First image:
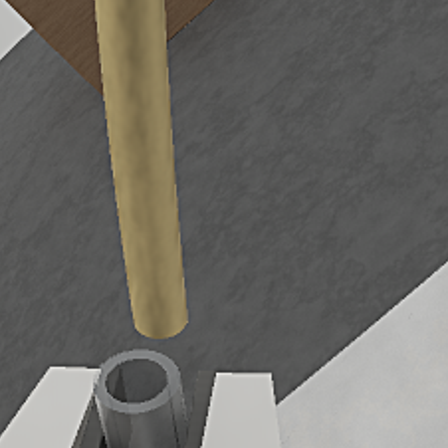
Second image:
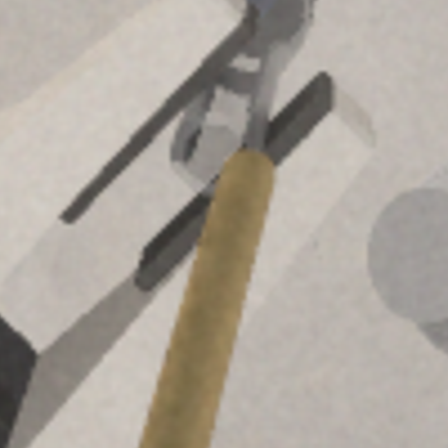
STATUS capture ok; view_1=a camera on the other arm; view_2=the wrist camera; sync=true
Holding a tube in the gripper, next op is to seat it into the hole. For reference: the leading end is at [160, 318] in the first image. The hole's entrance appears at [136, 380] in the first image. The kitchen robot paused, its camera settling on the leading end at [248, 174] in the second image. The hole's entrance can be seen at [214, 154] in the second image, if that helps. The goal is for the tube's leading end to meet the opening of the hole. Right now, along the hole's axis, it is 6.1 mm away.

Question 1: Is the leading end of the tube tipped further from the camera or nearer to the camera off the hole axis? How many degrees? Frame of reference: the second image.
5 degrees nearer
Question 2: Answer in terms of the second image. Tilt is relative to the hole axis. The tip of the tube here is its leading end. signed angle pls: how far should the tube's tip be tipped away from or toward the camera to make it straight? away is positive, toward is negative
+5°
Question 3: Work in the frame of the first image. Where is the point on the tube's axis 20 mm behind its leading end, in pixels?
[142, 158]
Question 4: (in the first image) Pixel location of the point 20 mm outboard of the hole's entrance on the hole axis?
[109, 222]
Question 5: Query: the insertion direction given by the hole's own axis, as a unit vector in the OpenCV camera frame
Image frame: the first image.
[-0.05, 0.85, 0.53]
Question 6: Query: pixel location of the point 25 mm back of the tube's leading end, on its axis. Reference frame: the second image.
[216, 290]
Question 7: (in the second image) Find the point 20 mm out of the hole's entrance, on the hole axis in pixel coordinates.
[192, 225]
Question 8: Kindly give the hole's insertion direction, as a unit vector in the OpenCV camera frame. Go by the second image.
[-0.03, -0.53, 0.85]
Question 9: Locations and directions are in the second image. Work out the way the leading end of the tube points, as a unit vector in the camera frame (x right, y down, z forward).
[0.00, -0.60, 0.80]
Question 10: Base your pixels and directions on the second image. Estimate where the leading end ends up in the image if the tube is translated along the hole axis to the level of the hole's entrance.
[254, 154]
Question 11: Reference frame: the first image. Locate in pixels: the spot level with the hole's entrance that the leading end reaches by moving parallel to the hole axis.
[167, 362]
